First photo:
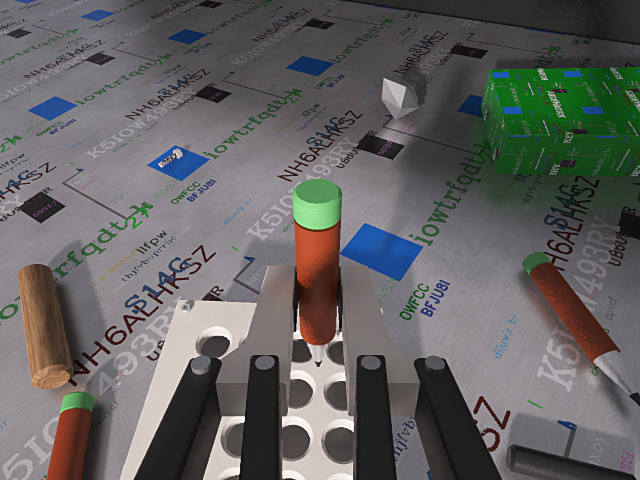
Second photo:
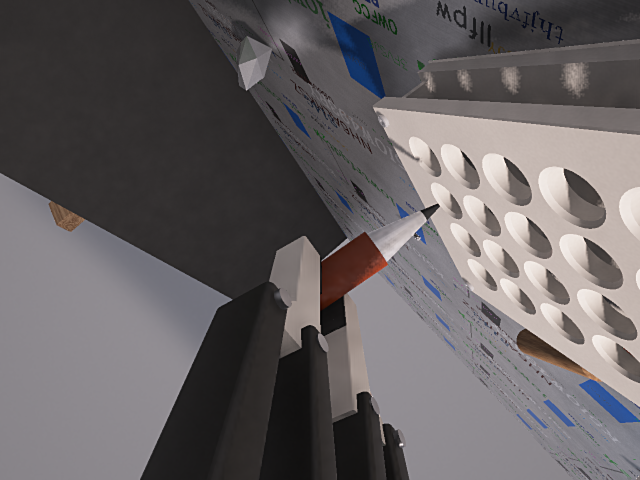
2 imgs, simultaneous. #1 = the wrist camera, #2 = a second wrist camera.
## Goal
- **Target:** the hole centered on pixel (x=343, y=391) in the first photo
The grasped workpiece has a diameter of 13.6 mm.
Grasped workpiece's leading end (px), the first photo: (318, 365)
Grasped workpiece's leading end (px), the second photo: (438, 205)
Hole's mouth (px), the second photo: (459, 167)
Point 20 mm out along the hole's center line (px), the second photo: (407, 206)
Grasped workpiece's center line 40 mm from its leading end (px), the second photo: (339, 273)
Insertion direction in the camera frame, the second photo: [0.80, -0.60, 0.04]
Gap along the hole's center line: 8.4 mm
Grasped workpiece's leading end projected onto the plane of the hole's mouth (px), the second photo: (458, 189)
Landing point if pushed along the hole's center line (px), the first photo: (318, 374)

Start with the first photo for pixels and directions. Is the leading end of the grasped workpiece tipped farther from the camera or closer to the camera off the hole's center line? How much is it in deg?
Closer, 6°

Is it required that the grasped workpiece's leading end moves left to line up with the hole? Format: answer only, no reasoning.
No

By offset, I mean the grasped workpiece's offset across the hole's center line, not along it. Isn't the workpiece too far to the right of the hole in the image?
No

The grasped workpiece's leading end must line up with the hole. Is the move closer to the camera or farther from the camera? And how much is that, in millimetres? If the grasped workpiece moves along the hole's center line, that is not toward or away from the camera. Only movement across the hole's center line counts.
Closer, 6.7 mm

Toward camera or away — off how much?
6.7 mm away from the camera.

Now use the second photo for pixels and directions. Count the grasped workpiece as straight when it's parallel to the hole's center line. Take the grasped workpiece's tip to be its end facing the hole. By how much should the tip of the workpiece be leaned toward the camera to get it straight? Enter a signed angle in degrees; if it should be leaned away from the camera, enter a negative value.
-5°

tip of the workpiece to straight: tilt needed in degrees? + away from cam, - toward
+5°
